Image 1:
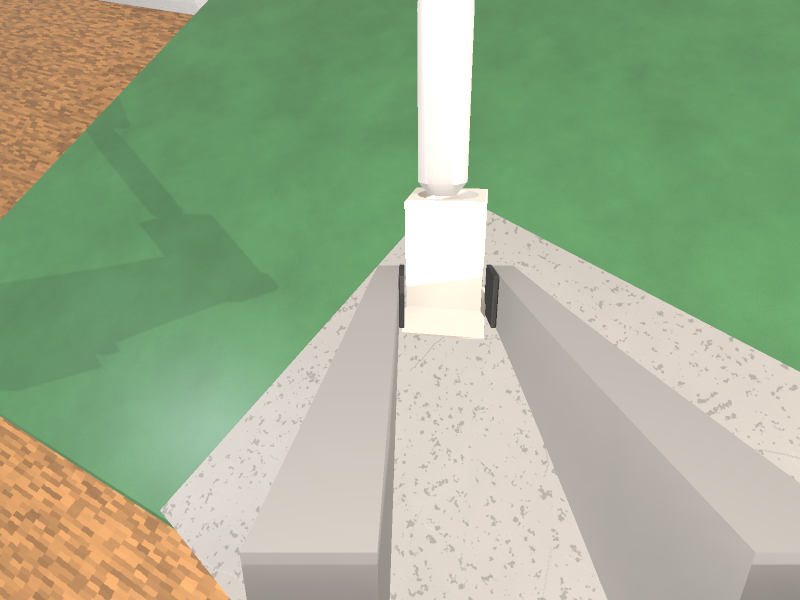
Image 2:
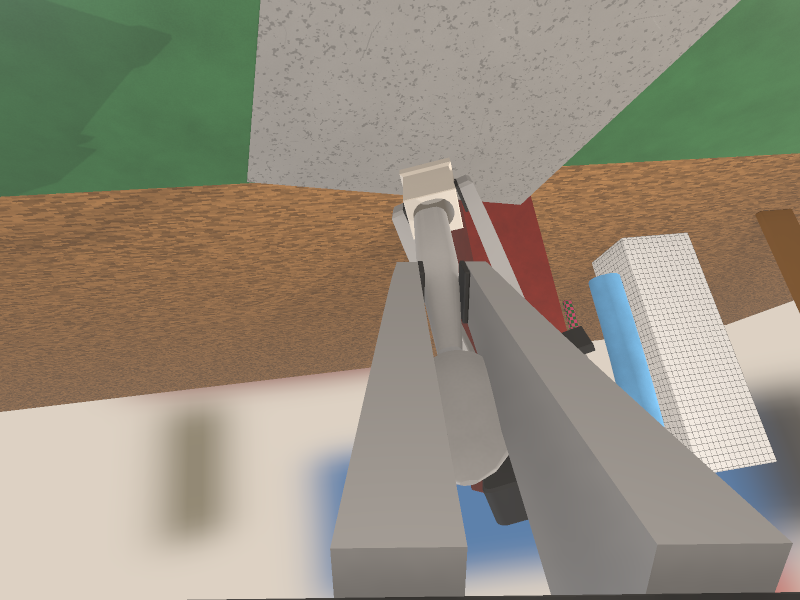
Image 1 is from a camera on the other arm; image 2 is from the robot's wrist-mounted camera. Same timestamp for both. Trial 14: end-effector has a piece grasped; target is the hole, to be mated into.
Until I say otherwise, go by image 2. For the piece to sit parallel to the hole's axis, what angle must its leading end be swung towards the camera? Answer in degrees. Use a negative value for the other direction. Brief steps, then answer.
Leading end at (430, 216)
50 mm back along its center line: (437, 266)
If it were straight, that would be at (437, 266)
The difference has a component of 0.0 px towards the camera
At about 2.32 px/mm, that's 0.0 / 2.32 = 0.0 mm
Its rear end leans asin(0.0 / 50) = 0° that way
Final answer: 0

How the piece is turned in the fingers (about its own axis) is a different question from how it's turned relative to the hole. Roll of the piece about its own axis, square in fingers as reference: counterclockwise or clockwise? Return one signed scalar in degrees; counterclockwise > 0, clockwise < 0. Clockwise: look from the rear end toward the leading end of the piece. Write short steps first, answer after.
Across its leading end, its midline runs from (420, 218) to (439, 213)
Square in the fingers, that would run from (420, 216) to (439, 216)
So it's rolled about 14° counterclockwise
Final answer: 14

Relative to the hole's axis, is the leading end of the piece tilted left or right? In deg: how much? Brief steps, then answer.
Leading end at (430, 216)
50 mm back along its center line: (437, 266)
If it were straight, that would be at (437, 266)
The difference has a component of 0.3 px right
At about 2.65 px/mm, that's 0.3 / 2.65 = 0.1 mm
Its rear end leans asin(0.1 / 50) = 0° that way
Final answer: 0°

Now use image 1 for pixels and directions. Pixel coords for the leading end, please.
(442, 193)

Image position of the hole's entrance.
(448, 194)

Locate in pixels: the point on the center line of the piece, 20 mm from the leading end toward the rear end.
(443, 127)

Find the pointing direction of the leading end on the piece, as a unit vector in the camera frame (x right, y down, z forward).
[0.02, 0.91, 0.41]

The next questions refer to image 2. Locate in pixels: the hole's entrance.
(433, 214)

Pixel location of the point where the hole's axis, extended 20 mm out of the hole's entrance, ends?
(436, 232)

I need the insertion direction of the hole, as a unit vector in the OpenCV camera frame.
[-0.01, -0.53, 0.85]

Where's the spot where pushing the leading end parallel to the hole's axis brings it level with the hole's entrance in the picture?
(430, 216)

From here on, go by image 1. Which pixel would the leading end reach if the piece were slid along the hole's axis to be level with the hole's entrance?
(442, 194)
